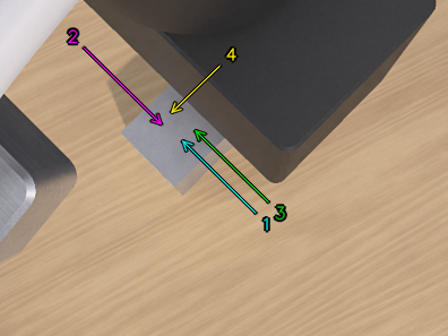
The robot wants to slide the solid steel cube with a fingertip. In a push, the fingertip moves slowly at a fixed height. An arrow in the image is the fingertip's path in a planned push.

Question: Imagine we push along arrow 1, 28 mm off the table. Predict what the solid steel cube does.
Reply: It slides along with almost no turn.
